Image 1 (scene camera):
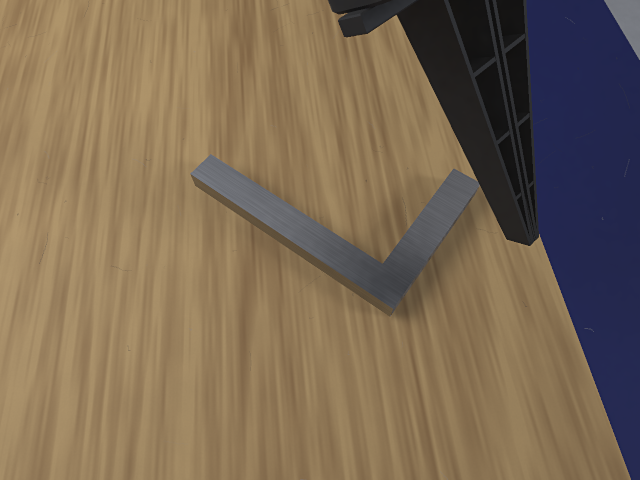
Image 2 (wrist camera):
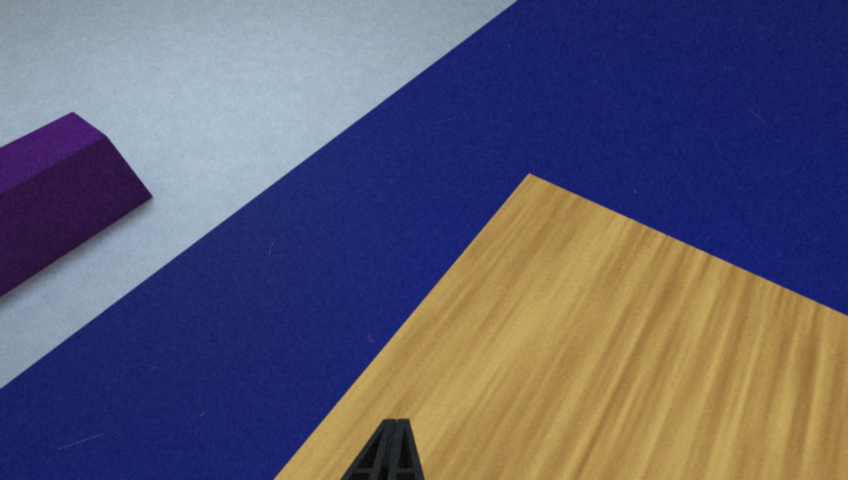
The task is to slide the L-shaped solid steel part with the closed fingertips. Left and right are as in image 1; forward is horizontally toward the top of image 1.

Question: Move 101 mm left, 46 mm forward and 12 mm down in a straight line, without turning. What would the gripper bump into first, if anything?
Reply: Nothing
